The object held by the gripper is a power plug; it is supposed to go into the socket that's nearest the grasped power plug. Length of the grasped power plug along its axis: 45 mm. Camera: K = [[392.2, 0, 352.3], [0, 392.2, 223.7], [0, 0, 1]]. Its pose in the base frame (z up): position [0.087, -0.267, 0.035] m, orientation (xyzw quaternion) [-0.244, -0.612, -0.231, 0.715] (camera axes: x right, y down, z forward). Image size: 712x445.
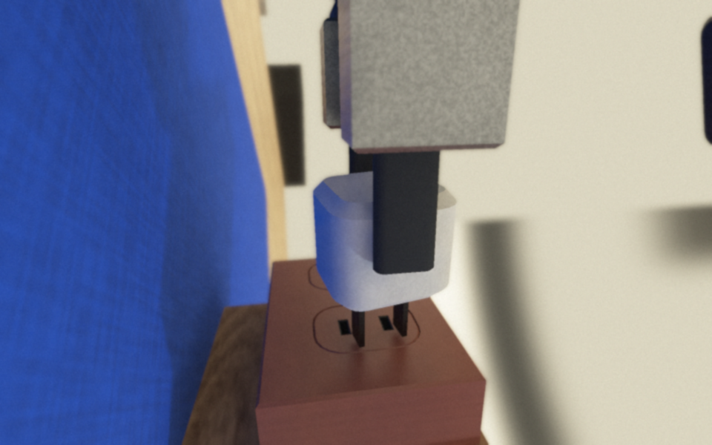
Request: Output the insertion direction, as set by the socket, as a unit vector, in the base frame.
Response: [0.35, 0.94, 0.00]
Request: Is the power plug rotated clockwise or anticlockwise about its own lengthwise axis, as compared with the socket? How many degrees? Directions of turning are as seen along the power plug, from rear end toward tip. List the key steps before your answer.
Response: Across its tip, its midline runs from [355, 341] to [402, 330]
Matched to the socket, that would run from [354, 338] to [403, 333]
So it's rolled about 11° anticlockwise
So: 11° anticlockwise
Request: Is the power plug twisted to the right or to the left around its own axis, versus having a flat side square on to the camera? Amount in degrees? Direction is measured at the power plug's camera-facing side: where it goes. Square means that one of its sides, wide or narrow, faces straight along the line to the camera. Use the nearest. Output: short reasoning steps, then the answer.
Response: Across its tip, its midline runs from [355, 341] to [402, 330]
Square to the camera, that would run from [354, 334] to [404, 336]
So it's rolled about 24° to the right
So: 24° right
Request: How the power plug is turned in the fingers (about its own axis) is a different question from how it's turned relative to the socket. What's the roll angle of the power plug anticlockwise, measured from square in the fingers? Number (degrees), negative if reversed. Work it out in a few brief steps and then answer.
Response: Across its tip, its midline runs from [355, 341] to [402, 330]
Square in the fingers, that would run from [354, 338] to [403, 333]
So it's rolled about 11° anticlockwise
So: +11
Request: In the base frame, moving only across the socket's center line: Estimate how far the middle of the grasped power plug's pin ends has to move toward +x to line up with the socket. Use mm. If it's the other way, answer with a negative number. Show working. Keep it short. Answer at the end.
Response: Move to the right ≈ -4.1 mm, along [0.18, -0.07, 0.98]
Move away from the viewer ≈ 7.1 mm, along [-0.92, 0.34, 0.19]
x: -4.1 × 0.18 + 7.1 × -0.92 = -7.3 mm
So: -7.3
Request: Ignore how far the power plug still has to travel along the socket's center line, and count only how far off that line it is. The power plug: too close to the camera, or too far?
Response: Too close
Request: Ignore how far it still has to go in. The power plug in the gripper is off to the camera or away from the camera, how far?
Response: To the camera, 7.1 mm.
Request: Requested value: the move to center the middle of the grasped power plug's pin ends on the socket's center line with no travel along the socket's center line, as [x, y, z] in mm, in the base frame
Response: [-7.2, 2.7, -2.7]
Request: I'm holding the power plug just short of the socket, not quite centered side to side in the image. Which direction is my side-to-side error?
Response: Rightward.
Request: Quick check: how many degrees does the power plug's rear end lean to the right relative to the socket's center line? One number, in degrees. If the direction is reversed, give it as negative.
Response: +1
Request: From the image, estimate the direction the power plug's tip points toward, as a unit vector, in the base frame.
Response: [0.29, 0.96, 0.00]
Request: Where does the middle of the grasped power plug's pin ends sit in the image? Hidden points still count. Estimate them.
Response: [379, 335]
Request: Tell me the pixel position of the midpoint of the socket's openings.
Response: [365, 324]
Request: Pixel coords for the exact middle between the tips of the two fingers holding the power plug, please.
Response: [384, 240]
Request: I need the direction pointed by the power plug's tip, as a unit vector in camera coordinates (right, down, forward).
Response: [0.01, 0.92, 0.39]
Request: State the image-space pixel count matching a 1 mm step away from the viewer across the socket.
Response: 1.9
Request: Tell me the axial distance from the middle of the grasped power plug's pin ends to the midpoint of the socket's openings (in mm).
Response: 1.1
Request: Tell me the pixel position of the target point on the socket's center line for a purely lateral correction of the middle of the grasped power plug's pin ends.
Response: [365, 321]
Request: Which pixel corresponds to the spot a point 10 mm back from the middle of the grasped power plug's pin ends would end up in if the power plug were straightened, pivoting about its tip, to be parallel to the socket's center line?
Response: [379, 304]
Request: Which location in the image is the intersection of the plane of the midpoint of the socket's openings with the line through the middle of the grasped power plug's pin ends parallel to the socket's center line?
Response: [379, 339]
